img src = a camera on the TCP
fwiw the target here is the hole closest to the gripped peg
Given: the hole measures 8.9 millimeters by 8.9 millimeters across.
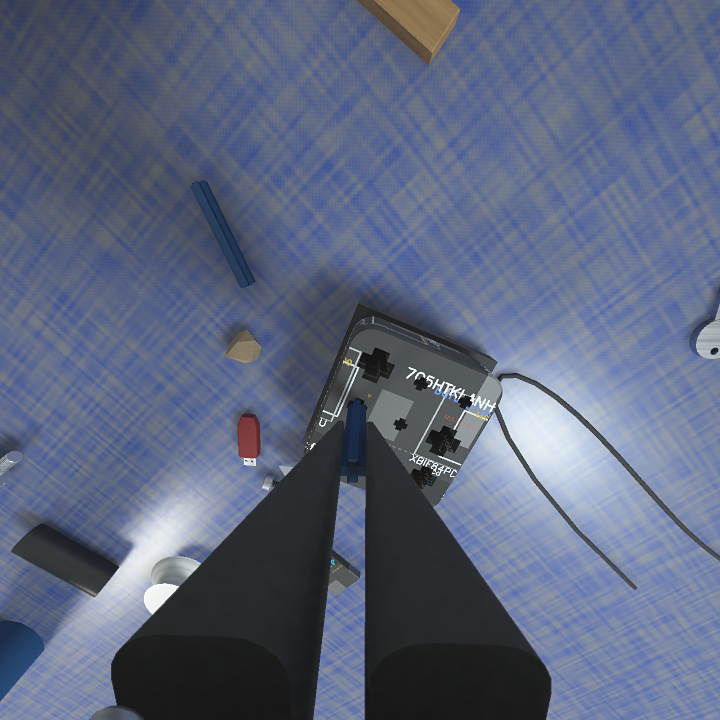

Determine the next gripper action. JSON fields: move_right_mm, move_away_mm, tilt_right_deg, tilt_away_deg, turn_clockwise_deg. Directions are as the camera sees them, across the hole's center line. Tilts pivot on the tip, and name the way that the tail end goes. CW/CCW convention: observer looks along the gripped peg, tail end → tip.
{"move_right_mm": 0.0, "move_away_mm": 0.1, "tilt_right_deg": -1, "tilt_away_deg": 4, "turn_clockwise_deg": 22}

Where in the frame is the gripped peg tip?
(357, 407)

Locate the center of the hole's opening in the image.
(357, 407)

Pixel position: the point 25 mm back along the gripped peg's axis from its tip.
(355, 432)

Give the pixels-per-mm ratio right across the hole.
2.2

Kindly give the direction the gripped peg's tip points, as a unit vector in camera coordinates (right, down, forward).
[0.02, -0.22, 0.97]

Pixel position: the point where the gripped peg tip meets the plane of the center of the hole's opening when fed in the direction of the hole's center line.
(357, 407)

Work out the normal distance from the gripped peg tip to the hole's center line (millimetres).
0.1 mm
